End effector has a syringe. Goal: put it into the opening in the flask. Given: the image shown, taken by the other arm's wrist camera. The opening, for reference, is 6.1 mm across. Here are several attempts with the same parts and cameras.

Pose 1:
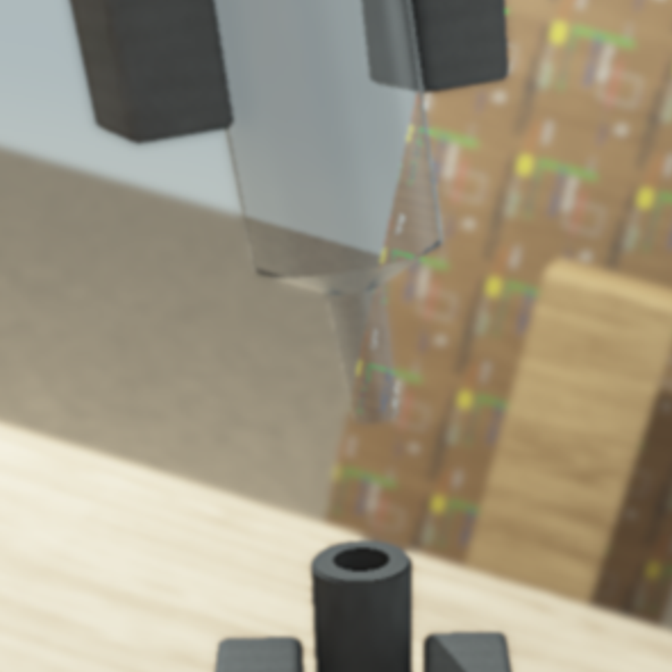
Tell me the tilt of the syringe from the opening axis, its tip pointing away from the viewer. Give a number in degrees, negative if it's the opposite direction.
-3

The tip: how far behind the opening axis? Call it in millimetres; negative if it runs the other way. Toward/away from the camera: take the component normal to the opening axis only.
-3.8
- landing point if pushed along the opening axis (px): (378, 574)

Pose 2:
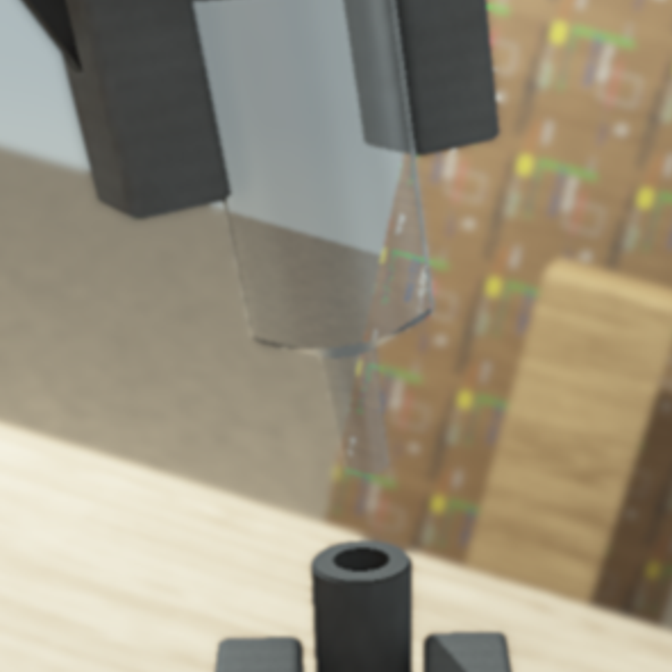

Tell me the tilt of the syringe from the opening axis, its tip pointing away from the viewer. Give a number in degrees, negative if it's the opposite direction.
2

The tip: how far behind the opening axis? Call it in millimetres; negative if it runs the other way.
-1.6
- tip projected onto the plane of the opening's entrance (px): (369, 565)

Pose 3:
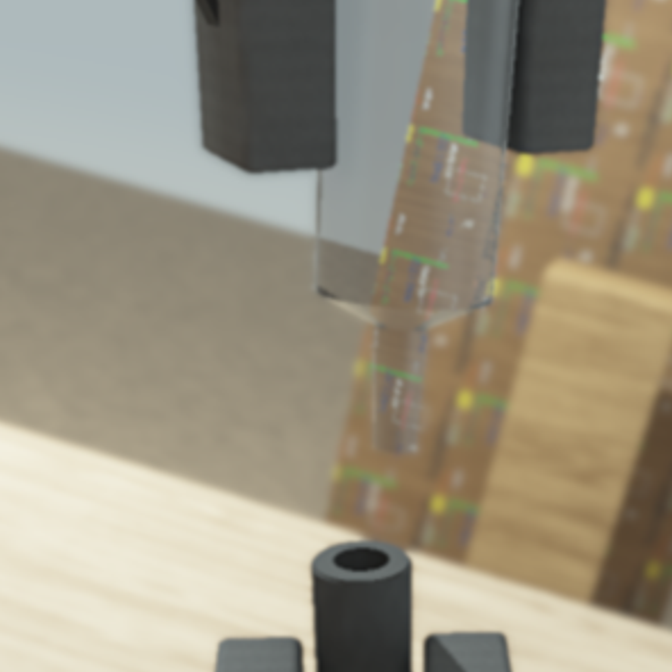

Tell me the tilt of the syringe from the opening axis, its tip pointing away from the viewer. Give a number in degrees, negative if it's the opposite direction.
-5

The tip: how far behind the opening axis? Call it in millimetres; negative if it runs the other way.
1.9
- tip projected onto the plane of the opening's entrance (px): (395, 551)

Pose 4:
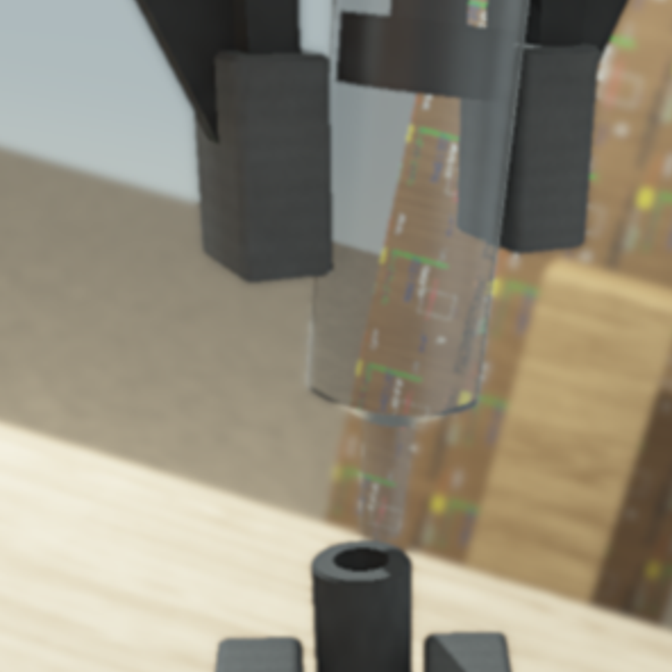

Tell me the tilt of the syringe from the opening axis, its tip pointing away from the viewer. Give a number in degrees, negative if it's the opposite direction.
-3

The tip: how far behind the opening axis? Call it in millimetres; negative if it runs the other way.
2.6
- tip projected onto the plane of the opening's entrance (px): (379, 548)
